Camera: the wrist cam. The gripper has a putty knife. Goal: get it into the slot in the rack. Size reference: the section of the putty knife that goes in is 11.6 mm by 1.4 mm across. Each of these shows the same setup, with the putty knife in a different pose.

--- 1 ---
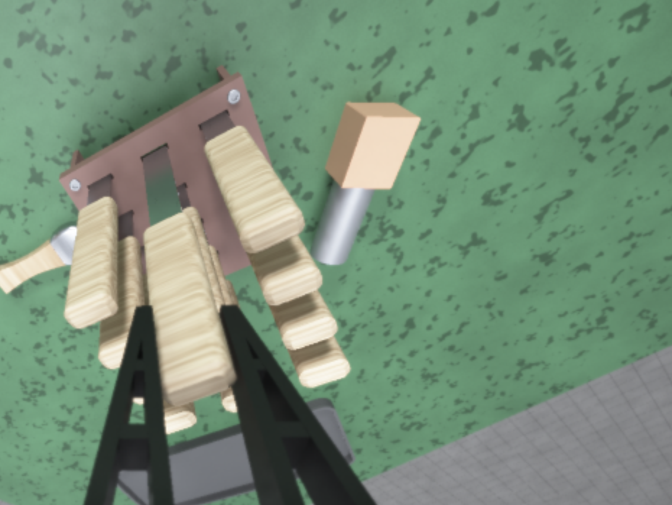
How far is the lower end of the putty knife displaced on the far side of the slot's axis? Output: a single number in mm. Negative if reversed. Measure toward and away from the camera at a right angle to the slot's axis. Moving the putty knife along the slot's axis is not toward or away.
0

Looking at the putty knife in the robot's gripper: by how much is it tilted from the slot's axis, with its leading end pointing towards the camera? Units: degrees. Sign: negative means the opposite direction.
0

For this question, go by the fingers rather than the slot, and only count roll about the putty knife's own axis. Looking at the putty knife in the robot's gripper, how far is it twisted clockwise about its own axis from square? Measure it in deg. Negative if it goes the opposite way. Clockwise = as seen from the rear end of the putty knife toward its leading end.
-28

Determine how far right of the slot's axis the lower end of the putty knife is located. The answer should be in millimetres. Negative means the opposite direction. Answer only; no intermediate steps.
0
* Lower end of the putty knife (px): (154, 152)
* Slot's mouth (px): (154, 152)
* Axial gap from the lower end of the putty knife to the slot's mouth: 0 mm

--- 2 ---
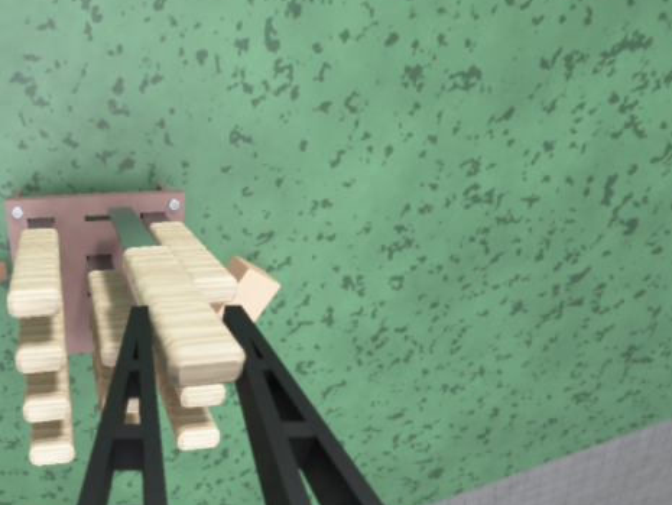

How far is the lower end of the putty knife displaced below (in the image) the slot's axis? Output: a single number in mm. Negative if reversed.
-7

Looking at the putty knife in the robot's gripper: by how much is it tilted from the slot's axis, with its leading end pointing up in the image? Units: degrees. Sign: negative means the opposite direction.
0

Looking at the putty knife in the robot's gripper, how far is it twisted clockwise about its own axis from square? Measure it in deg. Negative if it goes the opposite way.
-1

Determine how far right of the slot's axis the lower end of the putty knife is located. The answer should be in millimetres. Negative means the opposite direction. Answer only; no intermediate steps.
+9
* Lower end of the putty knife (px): (118, 208)
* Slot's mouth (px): (97, 218)

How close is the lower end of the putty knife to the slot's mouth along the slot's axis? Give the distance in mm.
Can't tell exactly at this size: probably 0 to 14 mm. A closer look would help.

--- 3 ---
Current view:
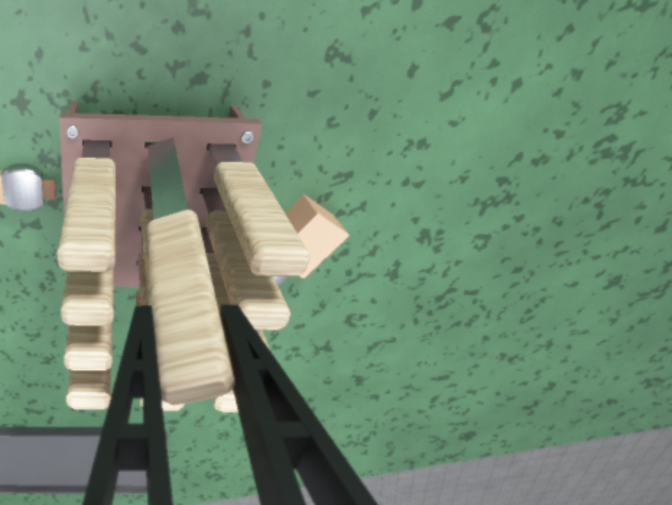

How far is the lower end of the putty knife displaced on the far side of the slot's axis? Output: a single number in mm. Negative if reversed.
-2

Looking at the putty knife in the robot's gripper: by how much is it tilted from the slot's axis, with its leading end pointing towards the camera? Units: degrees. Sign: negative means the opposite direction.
+2

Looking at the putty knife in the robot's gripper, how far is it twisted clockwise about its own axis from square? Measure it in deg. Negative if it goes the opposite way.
-19

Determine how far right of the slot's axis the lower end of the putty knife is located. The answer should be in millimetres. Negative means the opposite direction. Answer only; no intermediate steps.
+1
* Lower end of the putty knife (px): (160, 142)
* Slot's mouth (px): (159, 145)
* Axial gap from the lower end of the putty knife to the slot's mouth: 4 mm

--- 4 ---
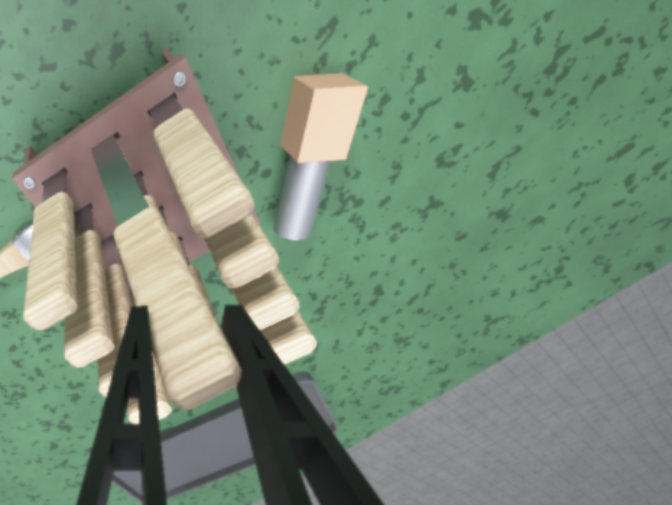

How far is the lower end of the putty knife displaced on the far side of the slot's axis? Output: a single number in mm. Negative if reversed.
-1

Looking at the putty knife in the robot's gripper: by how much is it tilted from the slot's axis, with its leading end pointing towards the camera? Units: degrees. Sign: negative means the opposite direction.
+2

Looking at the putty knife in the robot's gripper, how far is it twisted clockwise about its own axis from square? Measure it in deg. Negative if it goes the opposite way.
-30

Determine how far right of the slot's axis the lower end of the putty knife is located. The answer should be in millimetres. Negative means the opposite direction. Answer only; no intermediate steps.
-2
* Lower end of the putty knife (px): (102, 143)
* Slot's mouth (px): (106, 142)
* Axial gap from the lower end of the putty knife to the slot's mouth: 1 mm

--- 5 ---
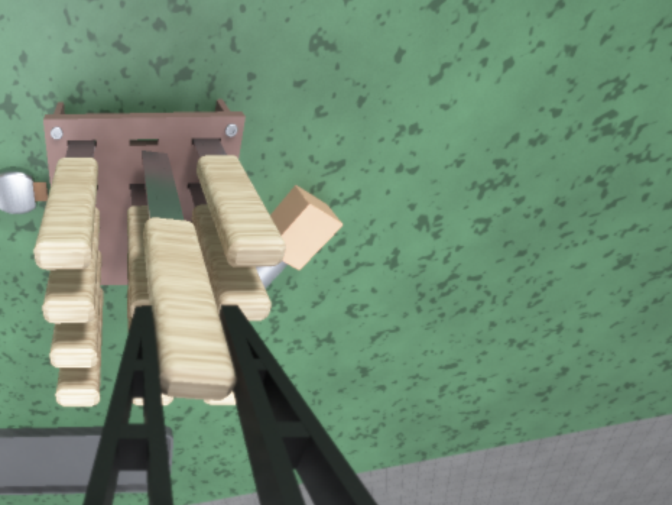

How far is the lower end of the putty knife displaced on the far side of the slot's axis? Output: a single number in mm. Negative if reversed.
+3

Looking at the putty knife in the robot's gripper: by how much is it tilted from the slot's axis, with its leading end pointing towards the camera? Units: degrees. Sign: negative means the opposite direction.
0

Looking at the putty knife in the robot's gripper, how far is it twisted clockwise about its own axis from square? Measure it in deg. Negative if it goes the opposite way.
+8

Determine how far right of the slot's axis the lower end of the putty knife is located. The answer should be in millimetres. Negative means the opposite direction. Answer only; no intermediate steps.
+4
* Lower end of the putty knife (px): (154, 152)
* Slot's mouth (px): (143, 142)
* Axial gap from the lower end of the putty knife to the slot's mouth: 6 mm

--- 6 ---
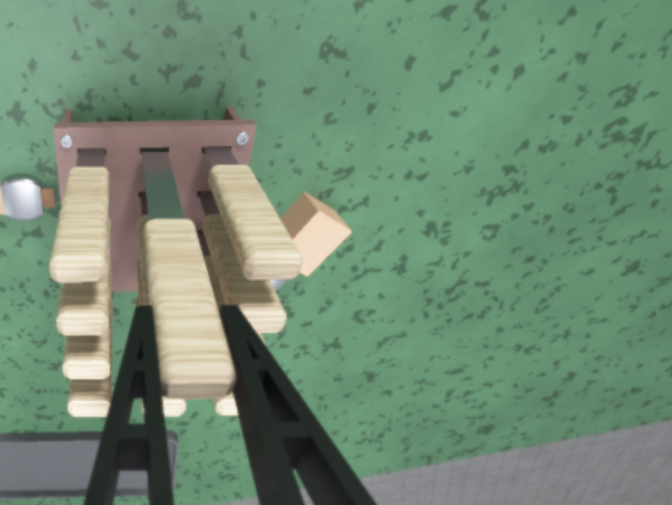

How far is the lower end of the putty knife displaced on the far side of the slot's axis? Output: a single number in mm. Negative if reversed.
0

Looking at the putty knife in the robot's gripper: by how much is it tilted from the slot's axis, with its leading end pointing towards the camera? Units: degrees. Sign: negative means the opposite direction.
0

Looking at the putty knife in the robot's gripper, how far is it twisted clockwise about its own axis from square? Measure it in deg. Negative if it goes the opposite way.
0

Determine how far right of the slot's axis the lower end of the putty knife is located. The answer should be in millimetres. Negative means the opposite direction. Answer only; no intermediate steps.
0
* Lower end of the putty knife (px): (154, 152)
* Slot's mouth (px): (154, 150)
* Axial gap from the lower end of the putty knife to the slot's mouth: 3 mm

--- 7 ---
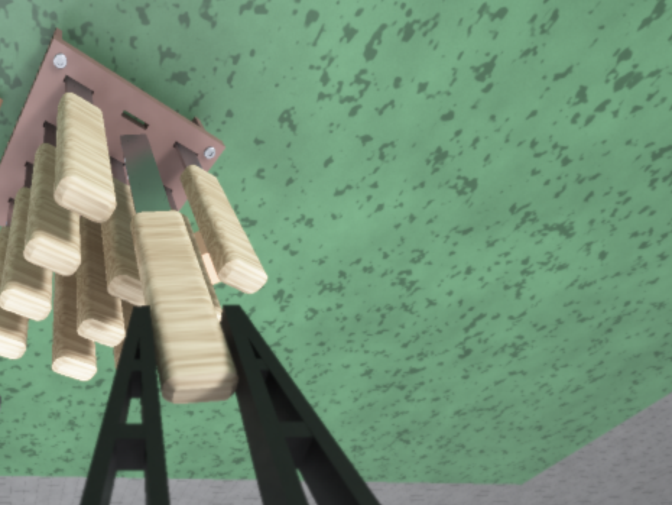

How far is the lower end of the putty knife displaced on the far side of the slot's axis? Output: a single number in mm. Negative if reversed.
+2

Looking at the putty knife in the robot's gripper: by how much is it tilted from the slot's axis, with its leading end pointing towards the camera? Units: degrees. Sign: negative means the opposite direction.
0

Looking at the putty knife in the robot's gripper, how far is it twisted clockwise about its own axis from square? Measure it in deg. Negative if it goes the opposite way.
0

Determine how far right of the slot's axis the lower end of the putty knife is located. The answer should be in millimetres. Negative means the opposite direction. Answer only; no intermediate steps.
-3
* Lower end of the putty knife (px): (132, 135)
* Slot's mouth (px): (135, 120)
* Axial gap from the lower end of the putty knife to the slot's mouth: 9 mm

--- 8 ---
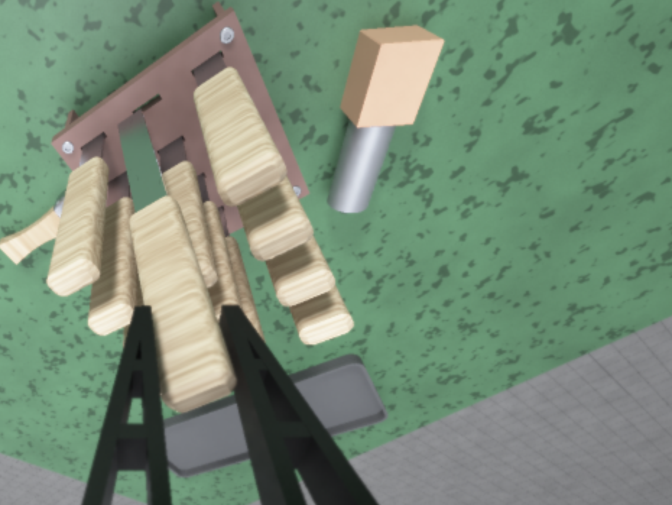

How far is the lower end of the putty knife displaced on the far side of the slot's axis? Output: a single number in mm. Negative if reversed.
+3

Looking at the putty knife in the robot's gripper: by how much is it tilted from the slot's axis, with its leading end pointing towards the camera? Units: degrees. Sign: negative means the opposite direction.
+3

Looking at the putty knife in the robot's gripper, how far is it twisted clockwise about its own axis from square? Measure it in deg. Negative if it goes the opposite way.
-31

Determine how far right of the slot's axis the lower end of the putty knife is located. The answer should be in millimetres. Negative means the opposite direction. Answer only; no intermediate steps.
-7
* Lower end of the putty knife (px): (129, 117)
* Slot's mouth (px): (147, 105)
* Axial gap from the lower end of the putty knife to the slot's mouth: 4 mm
